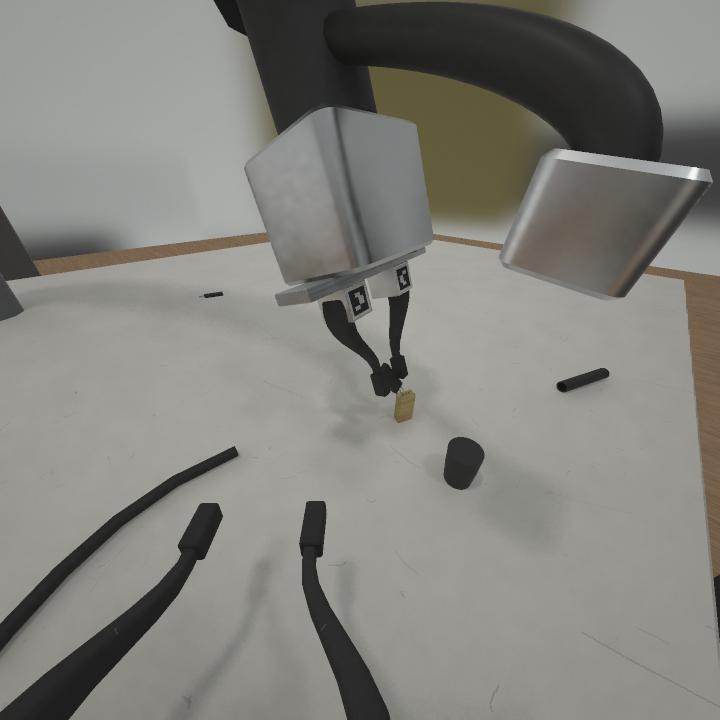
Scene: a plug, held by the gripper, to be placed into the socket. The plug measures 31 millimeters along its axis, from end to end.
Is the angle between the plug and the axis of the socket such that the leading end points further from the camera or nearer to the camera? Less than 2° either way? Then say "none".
further
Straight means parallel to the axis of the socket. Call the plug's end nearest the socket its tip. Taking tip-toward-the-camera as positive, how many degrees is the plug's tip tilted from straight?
-23 degrees
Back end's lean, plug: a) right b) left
b
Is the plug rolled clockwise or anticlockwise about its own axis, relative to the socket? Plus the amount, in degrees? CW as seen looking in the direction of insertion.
Can't tell exactly from this view: probably between 10° anticlockwise and 53° anticlockwise. A closer look or another angle would help.
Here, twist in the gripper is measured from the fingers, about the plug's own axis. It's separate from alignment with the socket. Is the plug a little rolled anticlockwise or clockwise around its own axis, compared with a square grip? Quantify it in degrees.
Unclear from this view: somewhere between 39° clockwise and 3° anticlockwise. A closer look or another angle would help.
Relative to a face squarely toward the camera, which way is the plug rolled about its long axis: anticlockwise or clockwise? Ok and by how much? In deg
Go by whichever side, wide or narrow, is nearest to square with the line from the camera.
Can't tell exactly from this view: probably between 1° clockwise and 42° anticlockwise. A closer look or another angle would help.
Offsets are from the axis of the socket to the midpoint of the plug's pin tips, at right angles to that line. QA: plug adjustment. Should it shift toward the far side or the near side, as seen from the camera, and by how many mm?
Far side, 2.0 mm
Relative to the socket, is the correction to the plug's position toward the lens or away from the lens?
Away from the lens
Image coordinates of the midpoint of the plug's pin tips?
(401, 393)
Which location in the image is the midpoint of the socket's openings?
(406, 393)
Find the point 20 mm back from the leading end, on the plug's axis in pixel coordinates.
(389, 378)
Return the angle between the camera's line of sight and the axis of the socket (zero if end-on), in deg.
51°
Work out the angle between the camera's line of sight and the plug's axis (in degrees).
38°
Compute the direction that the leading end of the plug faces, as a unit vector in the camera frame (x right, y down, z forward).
[0.49, 0.56, 0.67]
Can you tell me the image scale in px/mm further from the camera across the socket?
0.9
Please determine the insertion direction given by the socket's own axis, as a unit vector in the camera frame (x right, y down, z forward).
[-0.02, 0.84, 0.54]
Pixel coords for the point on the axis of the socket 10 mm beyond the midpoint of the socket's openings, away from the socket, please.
(407, 382)
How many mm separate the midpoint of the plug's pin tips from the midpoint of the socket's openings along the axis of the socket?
1.8 mm
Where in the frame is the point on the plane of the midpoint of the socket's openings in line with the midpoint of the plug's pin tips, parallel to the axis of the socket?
(401, 395)
